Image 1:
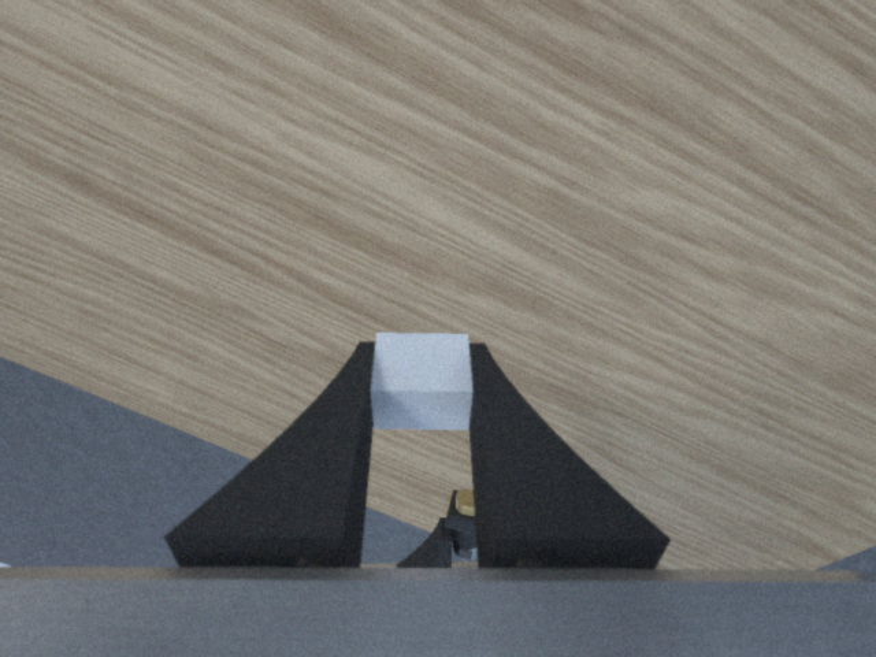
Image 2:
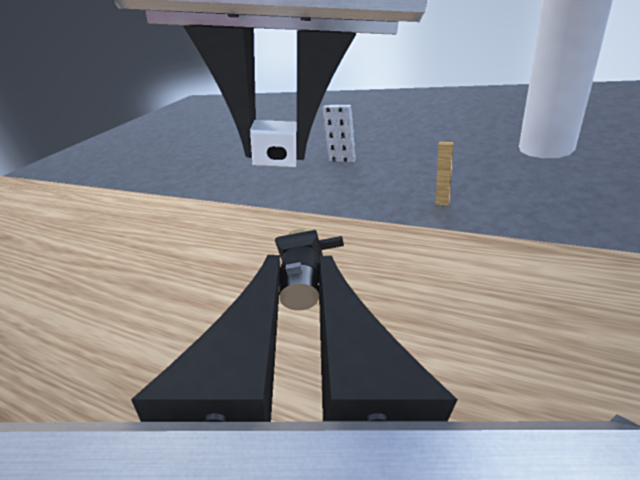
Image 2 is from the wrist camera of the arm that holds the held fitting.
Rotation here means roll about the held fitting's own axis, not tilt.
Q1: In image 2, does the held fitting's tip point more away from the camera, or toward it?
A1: Away
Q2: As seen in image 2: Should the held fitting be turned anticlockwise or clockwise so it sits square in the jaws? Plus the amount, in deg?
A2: Clockwise, 14°
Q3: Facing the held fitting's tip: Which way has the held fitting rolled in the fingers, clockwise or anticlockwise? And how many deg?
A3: Clockwise, 14°
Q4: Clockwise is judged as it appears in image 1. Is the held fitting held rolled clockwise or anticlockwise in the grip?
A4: Clockwise
